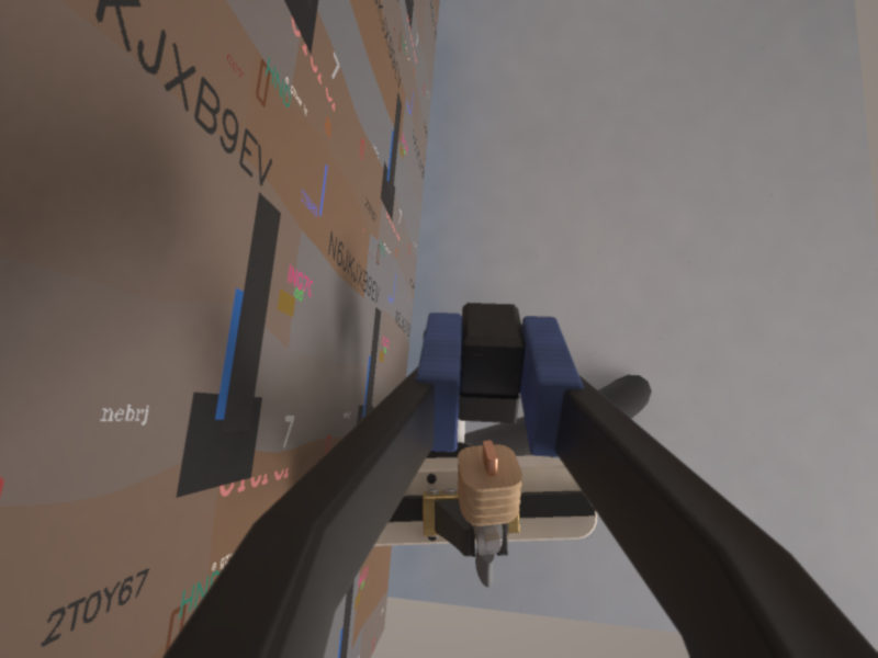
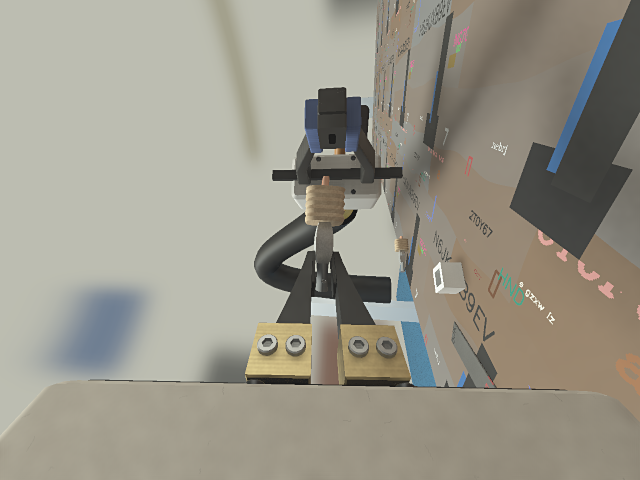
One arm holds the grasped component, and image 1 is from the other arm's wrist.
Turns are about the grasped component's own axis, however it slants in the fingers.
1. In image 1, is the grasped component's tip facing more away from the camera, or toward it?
toward
